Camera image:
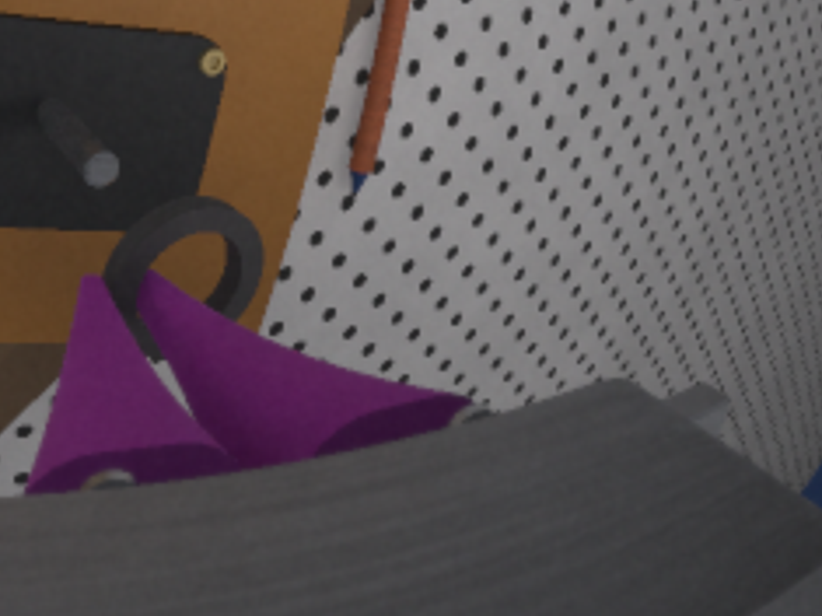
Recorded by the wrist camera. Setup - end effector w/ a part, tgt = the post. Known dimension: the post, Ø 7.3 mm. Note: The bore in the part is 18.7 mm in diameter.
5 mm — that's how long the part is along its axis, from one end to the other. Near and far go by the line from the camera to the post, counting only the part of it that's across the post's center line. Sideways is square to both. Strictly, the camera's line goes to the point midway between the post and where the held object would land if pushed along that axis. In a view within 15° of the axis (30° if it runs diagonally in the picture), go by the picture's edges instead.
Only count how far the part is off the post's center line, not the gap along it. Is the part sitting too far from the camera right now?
Yes
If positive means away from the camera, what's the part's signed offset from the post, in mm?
+2.4 mm
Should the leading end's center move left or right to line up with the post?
Right
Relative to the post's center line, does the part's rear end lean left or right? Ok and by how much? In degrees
4 deg right
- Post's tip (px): (103, 171)
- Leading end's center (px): (176, 272)
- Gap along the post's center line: 35.4 mm
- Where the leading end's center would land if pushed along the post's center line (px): (102, 186)
